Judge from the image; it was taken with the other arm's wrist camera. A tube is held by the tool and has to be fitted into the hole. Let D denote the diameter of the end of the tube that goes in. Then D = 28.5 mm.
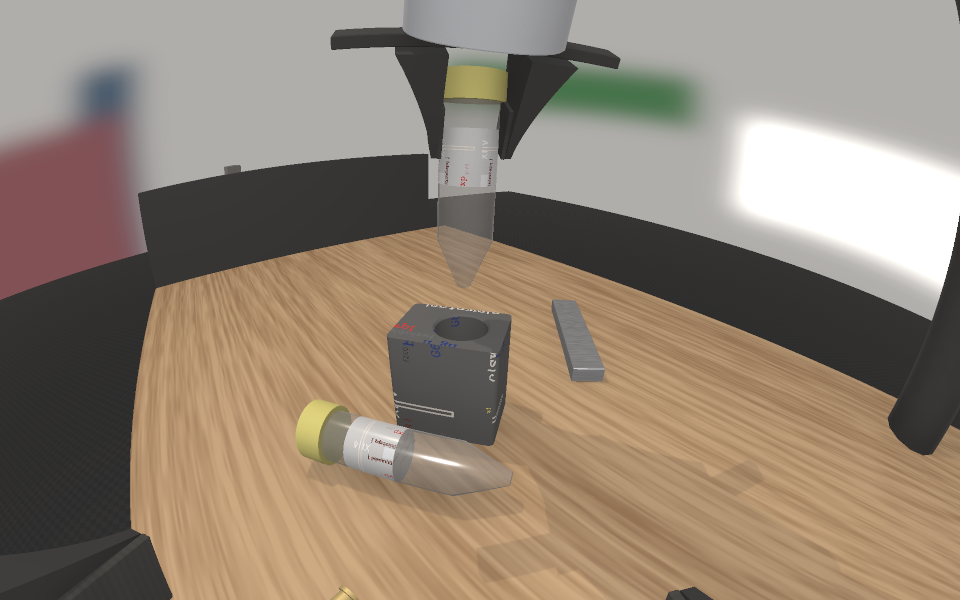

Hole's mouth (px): (461, 326)
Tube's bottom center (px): (463, 285)
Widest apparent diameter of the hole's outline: 54 px
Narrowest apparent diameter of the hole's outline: 25 px
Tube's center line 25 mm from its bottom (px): (464, 240)
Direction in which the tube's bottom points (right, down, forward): [-0.05, 0.91, 0.41]
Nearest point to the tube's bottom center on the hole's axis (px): (461, 289)
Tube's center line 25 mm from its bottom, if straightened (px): (463, 240)
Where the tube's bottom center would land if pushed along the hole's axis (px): (462, 322)

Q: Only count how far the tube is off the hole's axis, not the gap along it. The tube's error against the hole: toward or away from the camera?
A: Away

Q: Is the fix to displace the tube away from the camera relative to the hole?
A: No

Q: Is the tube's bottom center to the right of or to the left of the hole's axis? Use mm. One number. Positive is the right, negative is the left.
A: 0.8

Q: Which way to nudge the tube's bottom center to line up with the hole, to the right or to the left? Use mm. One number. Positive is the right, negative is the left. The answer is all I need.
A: -0.8

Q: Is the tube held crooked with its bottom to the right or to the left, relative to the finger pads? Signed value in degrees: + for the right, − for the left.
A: -1

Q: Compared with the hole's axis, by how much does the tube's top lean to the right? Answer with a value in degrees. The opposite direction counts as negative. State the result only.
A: 1

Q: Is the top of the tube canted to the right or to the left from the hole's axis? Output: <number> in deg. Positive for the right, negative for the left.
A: 1
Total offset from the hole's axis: 5.5 mm
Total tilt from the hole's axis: 1°
